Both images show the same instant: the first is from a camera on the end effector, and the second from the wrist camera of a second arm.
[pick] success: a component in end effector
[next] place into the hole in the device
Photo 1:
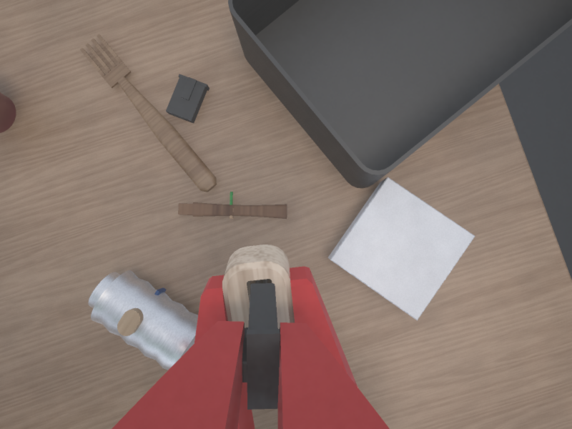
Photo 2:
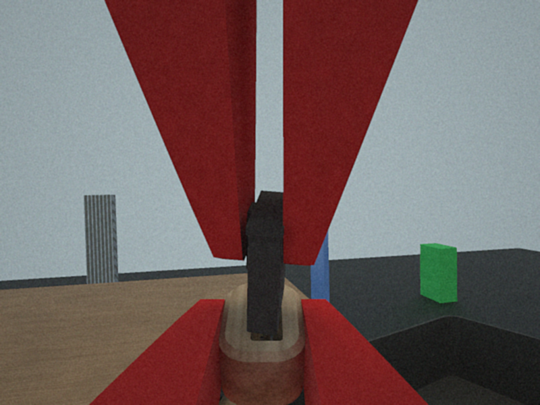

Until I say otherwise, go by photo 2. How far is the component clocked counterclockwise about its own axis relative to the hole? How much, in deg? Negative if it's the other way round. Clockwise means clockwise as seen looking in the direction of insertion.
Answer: -7
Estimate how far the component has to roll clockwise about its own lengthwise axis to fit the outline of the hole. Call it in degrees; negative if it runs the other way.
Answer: -7
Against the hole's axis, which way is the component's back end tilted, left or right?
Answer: Right
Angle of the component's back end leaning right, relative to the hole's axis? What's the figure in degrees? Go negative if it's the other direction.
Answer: 2
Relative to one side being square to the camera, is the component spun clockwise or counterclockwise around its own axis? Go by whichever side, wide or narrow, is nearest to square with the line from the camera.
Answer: Clockwise
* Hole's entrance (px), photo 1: [263, 309]
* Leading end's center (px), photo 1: [262, 312]
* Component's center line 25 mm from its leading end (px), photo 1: [263, 362]
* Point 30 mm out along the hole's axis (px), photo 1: [259, 371]
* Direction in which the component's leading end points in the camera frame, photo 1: [-0.06, -0.29, 0.96]
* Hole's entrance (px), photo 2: [266, 313]
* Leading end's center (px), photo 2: [266, 307]
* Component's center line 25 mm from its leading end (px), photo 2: [270, 222]
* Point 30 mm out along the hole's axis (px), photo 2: [266, 209]
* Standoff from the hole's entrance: 1.7 mm
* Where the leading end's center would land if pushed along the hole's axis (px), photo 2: [266, 313]
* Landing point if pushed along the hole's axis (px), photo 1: [263, 309]
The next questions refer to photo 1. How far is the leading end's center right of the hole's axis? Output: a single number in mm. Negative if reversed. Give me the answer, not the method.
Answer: 0.0
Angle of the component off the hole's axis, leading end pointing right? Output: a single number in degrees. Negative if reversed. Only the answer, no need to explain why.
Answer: -2
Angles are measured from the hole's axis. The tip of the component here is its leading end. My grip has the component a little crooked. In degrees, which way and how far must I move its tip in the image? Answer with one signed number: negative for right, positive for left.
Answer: -2°
